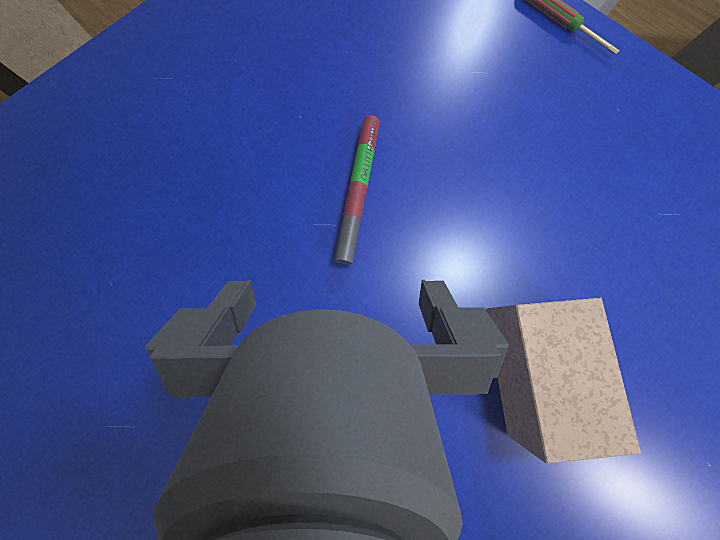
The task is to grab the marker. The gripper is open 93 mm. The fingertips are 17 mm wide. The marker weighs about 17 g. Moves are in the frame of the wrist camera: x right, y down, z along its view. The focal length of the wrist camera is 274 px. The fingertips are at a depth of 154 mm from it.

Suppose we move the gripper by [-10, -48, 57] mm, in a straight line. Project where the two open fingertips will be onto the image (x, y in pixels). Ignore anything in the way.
[270, 223] and [391, 224]

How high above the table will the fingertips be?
37 mm

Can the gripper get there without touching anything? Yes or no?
Yes

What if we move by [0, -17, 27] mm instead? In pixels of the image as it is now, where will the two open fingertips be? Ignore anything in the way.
[269, 263] and [410, 263]

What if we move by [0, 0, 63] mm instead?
[284, 285] and [402, 285]
